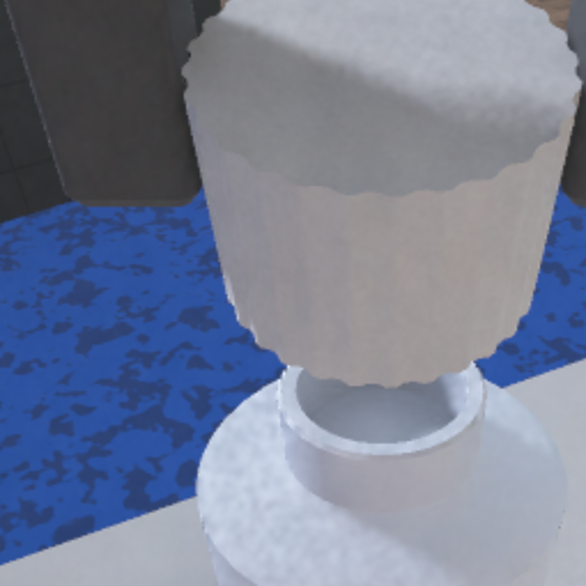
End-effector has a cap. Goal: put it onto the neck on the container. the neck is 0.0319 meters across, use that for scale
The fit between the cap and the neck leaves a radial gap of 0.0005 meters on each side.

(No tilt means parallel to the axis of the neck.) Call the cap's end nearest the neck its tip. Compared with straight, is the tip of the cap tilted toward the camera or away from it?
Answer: The tip is tilted 11.8° away from the camera.
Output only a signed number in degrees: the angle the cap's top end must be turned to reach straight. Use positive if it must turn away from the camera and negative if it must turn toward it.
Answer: 11.8
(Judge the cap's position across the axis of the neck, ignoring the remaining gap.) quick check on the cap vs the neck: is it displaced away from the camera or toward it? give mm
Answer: toward the camera, 8 mm
